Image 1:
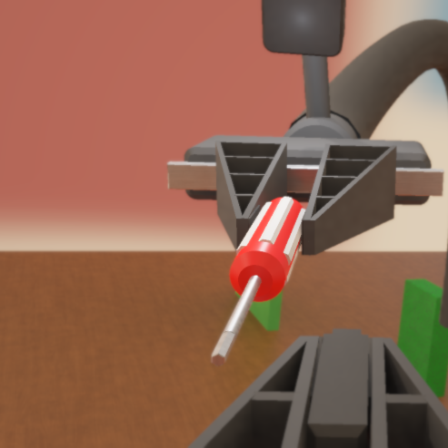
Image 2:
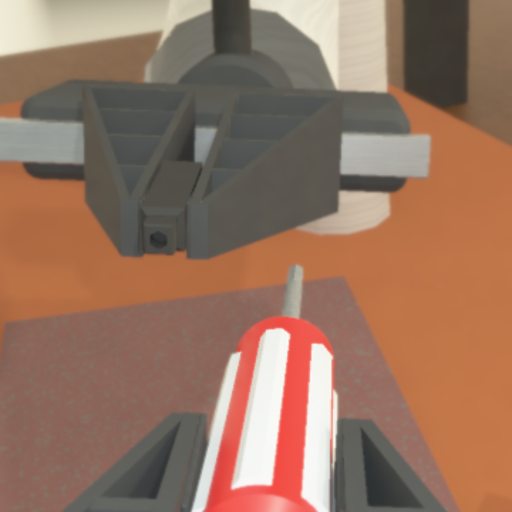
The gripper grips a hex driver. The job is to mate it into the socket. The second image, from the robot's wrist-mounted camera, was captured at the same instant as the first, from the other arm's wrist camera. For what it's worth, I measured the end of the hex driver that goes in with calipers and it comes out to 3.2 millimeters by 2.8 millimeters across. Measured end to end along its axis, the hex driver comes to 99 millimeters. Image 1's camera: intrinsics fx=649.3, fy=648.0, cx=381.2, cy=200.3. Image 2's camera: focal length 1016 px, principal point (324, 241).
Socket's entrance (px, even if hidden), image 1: (346, 342)
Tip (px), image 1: (217, 360)
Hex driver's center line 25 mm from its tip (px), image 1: (242, 307)
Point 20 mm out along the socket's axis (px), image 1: (350, 306)
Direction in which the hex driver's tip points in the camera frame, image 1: [-0.01, 0.29, -0.96]
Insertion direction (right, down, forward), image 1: [0.01, 0.22, -0.98]
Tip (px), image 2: (295, 271)
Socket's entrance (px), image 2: (158, 240)
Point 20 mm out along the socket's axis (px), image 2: (141, 280)
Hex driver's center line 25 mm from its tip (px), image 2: (290, 317)
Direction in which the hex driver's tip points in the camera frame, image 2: [0.01, -0.29, 0.96]
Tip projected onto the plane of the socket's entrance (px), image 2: (296, 269)
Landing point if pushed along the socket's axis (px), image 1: (216, 362)
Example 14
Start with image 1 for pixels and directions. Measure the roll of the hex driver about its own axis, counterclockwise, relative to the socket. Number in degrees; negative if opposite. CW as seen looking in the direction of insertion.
+2
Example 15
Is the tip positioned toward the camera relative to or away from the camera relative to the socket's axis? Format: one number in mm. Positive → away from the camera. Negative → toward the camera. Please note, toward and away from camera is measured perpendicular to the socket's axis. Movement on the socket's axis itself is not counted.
+12
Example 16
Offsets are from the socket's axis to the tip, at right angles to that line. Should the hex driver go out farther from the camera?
No
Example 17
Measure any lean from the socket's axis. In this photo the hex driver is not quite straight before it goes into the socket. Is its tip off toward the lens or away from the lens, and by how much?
Away from the lens, 4°
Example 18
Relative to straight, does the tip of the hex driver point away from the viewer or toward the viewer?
away
